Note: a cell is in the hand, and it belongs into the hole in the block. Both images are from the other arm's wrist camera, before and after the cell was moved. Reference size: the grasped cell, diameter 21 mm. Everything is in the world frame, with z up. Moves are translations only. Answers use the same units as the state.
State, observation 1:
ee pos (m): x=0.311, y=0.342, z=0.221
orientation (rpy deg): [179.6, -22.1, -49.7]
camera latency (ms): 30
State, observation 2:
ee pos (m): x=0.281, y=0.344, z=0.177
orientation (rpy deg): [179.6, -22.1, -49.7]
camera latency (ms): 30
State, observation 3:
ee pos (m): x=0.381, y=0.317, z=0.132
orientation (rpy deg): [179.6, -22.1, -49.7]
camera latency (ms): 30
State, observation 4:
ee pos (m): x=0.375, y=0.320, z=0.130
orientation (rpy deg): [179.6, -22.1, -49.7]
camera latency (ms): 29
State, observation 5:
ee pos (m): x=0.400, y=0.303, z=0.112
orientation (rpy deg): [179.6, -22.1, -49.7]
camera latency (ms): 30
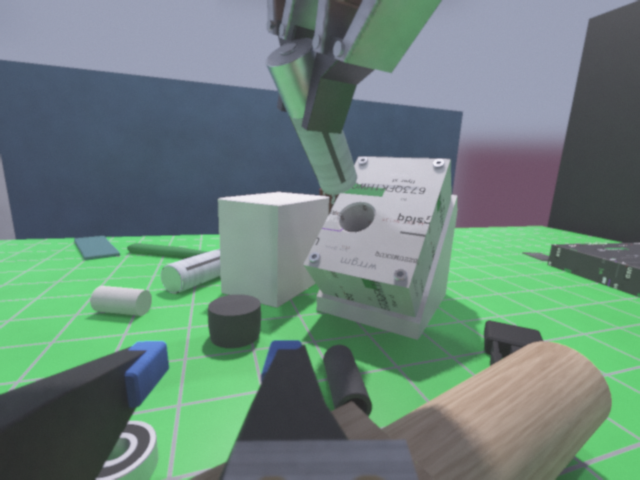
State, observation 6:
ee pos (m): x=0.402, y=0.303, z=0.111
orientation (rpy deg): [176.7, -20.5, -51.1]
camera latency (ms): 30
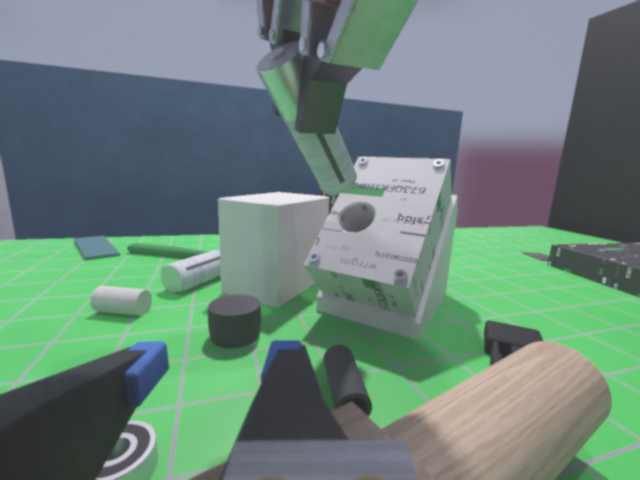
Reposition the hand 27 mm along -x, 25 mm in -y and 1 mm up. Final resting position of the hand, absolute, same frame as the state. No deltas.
x=0.375, y=0.278, z=0.112
